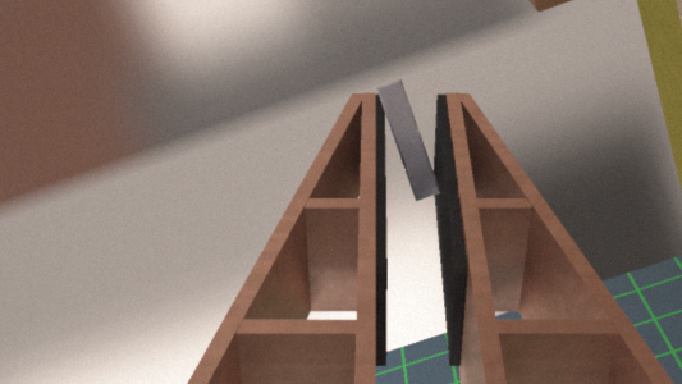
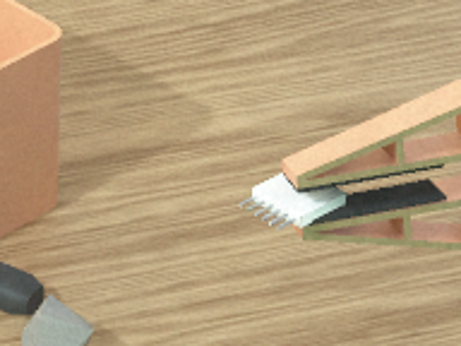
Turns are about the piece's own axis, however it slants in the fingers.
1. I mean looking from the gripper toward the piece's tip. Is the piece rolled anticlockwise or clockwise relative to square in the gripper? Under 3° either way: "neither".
Anticlockwise

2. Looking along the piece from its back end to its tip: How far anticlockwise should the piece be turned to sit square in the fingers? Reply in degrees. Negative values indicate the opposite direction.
-19

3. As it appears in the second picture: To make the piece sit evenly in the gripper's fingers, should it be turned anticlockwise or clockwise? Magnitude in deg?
19° anticlockwise

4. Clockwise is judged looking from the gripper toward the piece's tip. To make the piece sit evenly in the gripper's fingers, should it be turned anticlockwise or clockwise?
Clockwise
